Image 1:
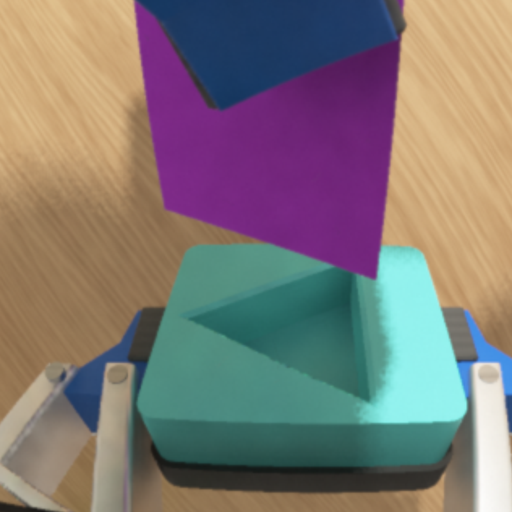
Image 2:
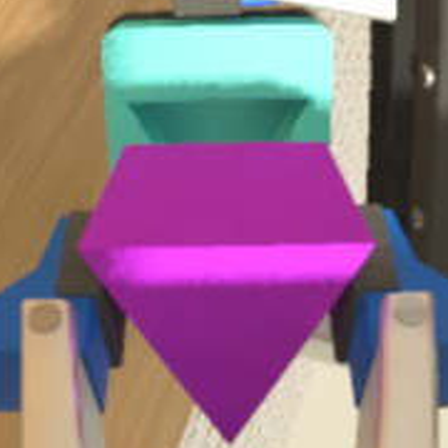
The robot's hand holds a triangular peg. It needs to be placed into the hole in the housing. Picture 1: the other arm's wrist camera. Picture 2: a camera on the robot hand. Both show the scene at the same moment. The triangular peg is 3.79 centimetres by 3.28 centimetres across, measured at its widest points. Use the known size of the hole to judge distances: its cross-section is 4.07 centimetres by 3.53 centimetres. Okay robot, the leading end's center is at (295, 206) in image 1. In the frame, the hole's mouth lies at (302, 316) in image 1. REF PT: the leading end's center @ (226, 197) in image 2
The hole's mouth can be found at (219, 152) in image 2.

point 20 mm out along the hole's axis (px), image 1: (302, 230)
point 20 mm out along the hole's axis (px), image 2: (219, 182)
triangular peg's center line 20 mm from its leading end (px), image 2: (226, 240)
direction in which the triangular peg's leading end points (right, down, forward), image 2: [0.00, -0.36, 0.93]
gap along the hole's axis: 25.4 mm
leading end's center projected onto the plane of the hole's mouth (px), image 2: (225, 157)
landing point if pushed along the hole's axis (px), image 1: (296, 320)
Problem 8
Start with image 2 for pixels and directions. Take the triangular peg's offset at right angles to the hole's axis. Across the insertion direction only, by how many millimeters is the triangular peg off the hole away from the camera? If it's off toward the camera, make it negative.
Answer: +1.2 mm
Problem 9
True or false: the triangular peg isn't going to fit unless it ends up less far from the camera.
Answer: True
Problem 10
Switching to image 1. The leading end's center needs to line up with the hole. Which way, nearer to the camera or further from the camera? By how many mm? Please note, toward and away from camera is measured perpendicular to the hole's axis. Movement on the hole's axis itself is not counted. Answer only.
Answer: further, 1.3 mm
